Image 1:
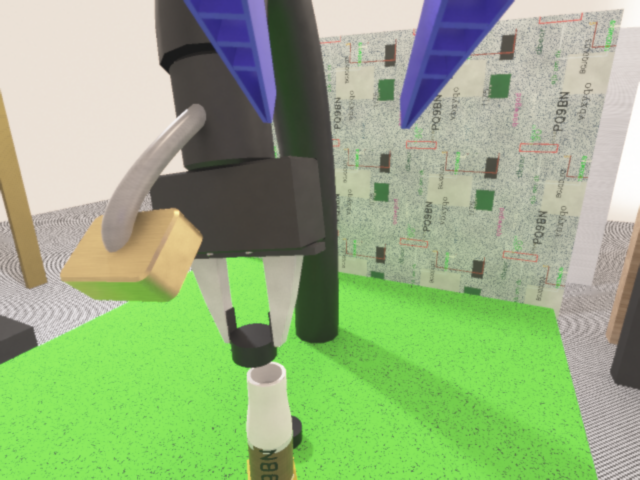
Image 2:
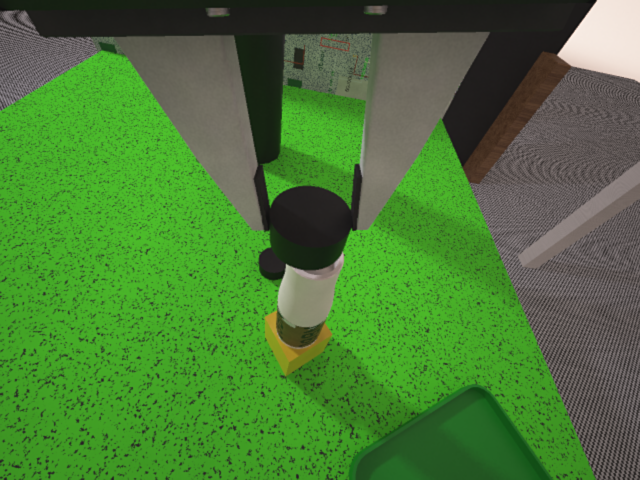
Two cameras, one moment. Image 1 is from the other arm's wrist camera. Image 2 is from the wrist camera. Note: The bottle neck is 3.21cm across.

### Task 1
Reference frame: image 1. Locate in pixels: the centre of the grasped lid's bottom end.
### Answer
(254, 354)

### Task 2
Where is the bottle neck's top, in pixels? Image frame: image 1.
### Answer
(266, 373)

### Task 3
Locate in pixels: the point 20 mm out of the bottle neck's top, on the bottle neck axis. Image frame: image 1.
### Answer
(265, 352)

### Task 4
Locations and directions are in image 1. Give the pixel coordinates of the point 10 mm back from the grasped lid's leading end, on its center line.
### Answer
(254, 343)

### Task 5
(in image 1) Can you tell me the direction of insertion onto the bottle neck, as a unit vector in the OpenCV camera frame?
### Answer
[0.00, 0.95, 0.31]

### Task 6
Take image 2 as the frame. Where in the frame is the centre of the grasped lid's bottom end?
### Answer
(307, 238)

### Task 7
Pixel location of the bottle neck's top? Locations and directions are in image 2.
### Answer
(316, 254)

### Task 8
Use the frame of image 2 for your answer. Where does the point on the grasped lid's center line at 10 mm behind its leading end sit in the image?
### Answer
(309, 225)

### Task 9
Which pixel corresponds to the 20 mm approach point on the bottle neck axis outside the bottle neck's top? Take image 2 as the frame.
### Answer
(321, 231)

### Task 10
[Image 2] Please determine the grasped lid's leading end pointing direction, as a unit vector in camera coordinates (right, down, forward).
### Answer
[-0.14, 0.61, 0.78]

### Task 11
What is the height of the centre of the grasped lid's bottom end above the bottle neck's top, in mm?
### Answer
19

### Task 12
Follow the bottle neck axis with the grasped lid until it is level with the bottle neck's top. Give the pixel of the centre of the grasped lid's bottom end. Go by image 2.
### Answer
(303, 260)

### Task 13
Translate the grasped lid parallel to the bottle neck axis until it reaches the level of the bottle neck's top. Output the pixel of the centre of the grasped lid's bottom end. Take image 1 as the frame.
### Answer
(256, 374)

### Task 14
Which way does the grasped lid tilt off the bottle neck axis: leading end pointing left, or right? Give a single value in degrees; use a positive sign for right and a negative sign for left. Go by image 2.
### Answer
0

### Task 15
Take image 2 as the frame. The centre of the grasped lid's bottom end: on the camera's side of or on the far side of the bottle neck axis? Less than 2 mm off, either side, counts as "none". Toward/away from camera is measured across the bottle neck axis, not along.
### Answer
Camera's side

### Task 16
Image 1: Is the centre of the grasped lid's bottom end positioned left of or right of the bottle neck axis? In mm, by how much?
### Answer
8 mm left

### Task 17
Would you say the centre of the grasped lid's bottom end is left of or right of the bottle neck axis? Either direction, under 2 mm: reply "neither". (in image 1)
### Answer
Left
